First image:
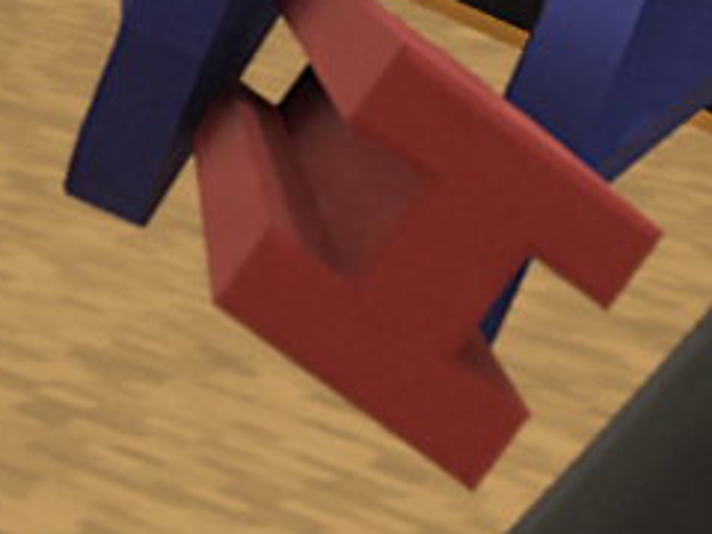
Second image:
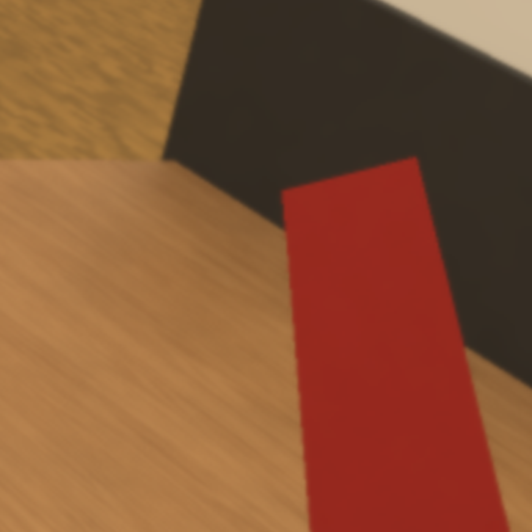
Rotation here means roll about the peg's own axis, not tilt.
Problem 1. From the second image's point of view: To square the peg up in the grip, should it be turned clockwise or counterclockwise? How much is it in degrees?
Clockwise, 13°
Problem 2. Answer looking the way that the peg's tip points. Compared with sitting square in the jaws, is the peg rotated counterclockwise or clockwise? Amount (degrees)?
Counterclockwise, 13°
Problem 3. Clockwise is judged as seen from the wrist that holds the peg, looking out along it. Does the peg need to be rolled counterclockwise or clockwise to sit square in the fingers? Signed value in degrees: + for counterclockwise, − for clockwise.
-13
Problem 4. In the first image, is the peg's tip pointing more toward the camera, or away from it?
Toward
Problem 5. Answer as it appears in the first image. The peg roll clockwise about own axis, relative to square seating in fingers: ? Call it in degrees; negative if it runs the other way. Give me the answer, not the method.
13
